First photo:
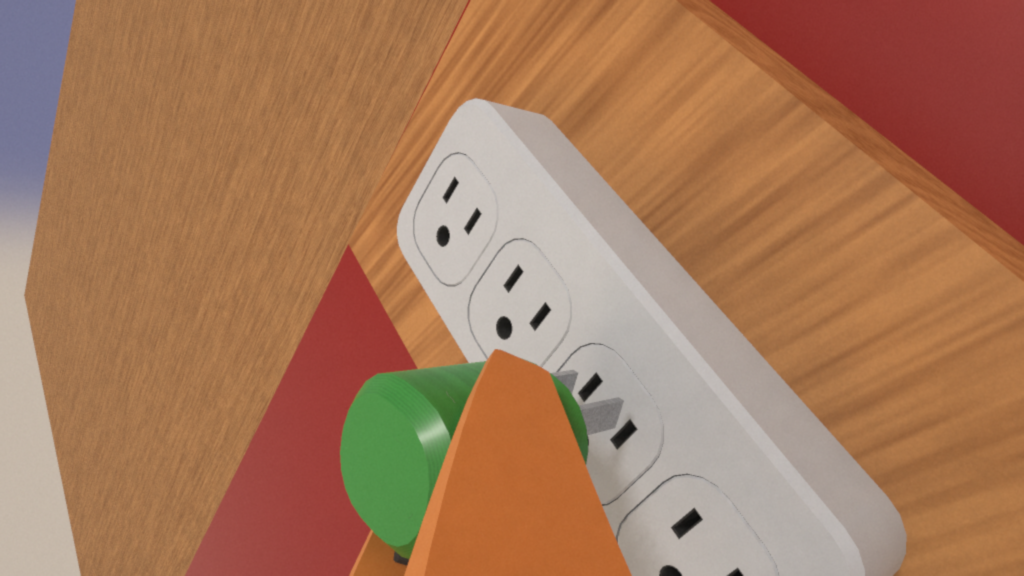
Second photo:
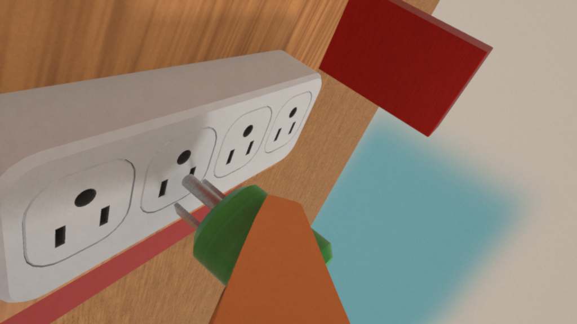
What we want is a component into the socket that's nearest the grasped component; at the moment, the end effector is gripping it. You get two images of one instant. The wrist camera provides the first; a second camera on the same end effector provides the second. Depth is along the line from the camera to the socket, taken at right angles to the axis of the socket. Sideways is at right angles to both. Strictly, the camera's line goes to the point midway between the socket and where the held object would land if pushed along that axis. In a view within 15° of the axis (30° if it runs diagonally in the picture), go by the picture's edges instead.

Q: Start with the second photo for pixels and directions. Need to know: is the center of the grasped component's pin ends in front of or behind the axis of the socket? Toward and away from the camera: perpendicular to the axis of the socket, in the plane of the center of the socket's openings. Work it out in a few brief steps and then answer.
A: The second photo: tip at (188, 188), socket at (180, 170)
The first photo: tip at (588, 419), socket at (593, 424)
Let g be the gap along the axis, d the offset away from the second photo's camera, and s the offset downward in the second photo
s ≈ 2.7 mm
In the second photo it looks 5.9 mm out along the axis: 0.88 g + 0.48 d - 0.01 s = 5.9
In the first photo it looks -1.3 mm across the axis (down is positive): -0.93 d + 0.38 s = -1.3
Solving: g = 5.4 mm, d = 2.5 mm
=> behind
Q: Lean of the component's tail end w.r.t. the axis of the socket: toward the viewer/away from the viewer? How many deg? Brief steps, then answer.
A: Tip at (188, 188)
20 mm back along its center line: (231, 224)
If it were straight, that would be at (231, 224)
The difference has a component of 0.0 px toward the viewer
At about 0.96 px/mm, that's 0.0 / 0.96 = 0.0 mm
Its tail end leans asin(0.0 / 20) = 0° that way
=> 0 degrees
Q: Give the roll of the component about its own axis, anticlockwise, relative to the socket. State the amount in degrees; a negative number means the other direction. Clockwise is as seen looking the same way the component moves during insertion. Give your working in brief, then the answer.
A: Across its tip, its midline runs from (172, 201) to (204, 175)
Matched to the socket, that would run from (172, 196) to (203, 180)
So it's rolled about 24° anticlockwise
=> +24
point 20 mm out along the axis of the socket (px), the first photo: (530, 439)
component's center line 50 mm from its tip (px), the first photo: (390, 465)
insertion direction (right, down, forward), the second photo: [-0.77, -0.57, 0.30]
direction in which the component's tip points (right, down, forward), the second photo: [-0.77, -0.57, 0.30]
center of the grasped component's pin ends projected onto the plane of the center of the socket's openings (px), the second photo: (177, 178)
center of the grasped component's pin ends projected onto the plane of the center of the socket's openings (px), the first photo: (603, 415)
